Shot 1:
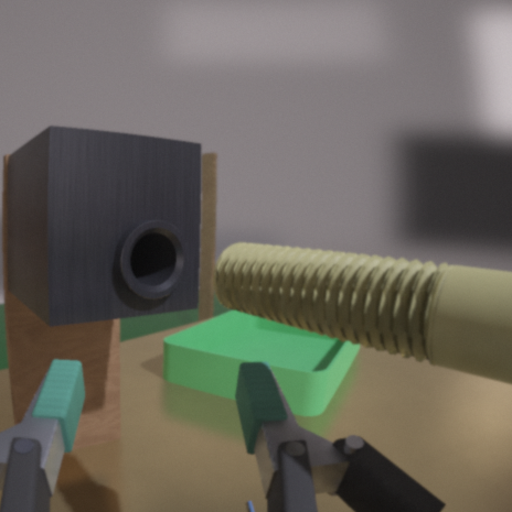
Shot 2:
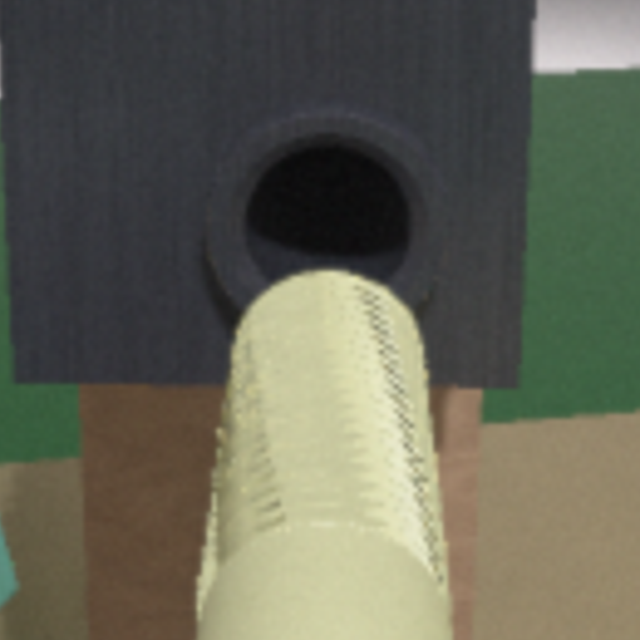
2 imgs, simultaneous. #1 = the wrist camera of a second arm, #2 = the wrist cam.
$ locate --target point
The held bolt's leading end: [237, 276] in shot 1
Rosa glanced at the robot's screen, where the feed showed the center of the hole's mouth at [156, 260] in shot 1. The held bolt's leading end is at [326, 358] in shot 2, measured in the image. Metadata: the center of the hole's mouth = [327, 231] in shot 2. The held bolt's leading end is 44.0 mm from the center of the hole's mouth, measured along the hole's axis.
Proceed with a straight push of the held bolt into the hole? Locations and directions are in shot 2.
Yes. It's lined up and straight, so push it straight in.
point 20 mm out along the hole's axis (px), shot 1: [188, 266]
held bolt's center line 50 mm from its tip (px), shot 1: [398, 306]
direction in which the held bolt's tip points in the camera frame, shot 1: [-0.52, -0.09, 0.85]
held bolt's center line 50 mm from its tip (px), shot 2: [324, 572]
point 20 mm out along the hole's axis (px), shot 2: [327, 283]
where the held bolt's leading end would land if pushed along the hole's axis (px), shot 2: [327, 233]
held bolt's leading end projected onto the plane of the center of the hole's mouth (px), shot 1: [156, 260]
